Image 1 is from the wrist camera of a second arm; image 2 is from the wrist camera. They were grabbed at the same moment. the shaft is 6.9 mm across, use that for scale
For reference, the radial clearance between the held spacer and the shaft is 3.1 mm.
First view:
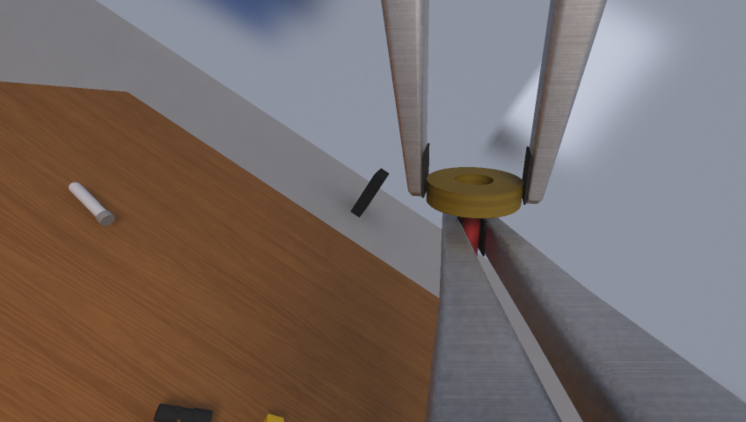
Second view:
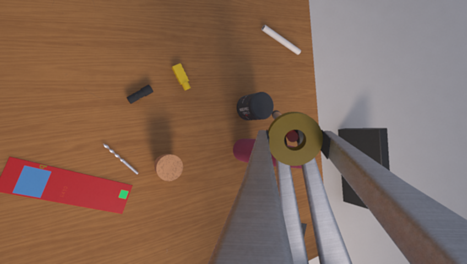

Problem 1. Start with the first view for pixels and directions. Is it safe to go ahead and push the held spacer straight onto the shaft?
Yes. It's lined up and straight, so slide it straight on.
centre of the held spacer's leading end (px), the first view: [472, 201]
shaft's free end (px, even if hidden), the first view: [472, 201]
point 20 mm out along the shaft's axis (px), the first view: [476, 145]
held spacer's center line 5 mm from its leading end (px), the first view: [473, 187]
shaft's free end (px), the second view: [292, 137]
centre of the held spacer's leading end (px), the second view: [292, 137]
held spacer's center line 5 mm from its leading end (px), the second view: [294, 138]
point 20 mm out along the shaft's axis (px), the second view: [299, 145]
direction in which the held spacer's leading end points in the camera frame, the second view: [0.06, -0.21, 0.97]
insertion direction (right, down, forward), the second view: [0.06, -0.21, 0.97]
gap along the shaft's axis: 0.2 mm
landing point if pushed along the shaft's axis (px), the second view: [292, 137]
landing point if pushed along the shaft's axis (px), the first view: [472, 201]
